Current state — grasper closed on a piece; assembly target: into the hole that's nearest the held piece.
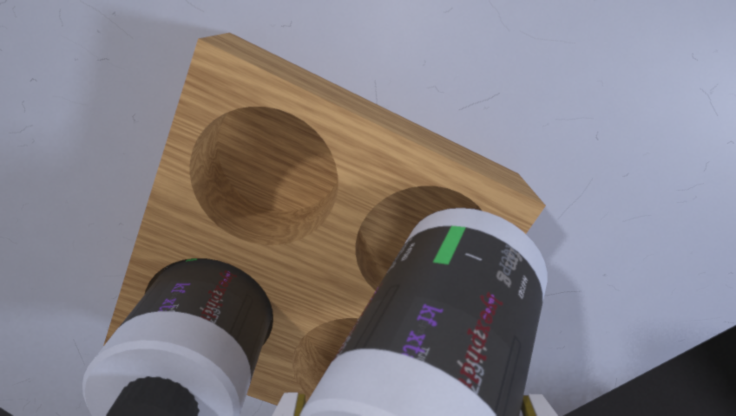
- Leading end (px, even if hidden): (474, 264)
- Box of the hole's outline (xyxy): [355, 185, 493, 306]
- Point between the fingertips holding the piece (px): (412, 399)
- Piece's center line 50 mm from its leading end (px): (436, 356)
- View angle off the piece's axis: 43 degrees
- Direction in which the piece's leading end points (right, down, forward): [0.42, -0.54, 0.73]
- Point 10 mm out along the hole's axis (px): (426, 261)
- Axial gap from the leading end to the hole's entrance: 0.0143 m
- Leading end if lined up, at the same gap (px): (427, 266)
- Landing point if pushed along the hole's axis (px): (467, 247)

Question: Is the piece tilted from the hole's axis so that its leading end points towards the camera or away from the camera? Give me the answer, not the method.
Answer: Towards

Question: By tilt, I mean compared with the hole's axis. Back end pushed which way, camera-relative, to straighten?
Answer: Toward the camera.

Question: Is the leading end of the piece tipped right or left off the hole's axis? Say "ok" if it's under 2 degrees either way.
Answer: Right
